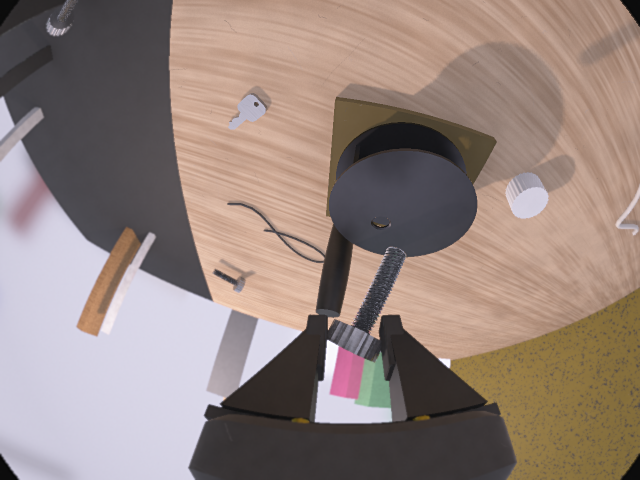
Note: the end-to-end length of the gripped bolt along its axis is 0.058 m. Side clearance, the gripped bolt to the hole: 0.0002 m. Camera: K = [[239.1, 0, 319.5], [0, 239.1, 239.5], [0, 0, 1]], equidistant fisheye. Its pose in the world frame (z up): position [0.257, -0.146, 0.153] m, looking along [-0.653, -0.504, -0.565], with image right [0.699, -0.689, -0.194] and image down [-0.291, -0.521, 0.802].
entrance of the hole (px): (381, 223)

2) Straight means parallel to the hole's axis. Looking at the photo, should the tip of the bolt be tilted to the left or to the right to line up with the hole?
To the left.
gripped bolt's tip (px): (397, 251)

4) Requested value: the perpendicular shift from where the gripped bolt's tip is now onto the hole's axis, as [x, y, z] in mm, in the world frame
[-18.8, -9.8, 0.0]
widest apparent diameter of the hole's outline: 17 px
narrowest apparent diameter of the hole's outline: 11 px
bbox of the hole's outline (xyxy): [372, 217, 389, 229]
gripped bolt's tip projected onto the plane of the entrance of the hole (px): (396, 205)

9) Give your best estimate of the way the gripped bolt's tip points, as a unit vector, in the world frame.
[0.37, -0.05, -0.93]

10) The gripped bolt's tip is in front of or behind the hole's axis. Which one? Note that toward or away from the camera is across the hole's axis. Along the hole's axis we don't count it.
in front

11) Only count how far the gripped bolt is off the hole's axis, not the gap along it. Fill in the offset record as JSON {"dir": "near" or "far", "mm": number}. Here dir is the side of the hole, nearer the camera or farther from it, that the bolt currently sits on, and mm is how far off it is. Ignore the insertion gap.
{"dir": "near", "mm": 18.3}

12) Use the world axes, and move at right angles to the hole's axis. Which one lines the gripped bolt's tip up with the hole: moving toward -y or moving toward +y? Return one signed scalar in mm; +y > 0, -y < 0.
-9.8
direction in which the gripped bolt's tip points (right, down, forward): [0.48, -0.82, 0.31]
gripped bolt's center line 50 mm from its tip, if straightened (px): (391, 342)

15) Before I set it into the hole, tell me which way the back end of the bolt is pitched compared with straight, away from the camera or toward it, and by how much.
Away from the camera by 10°
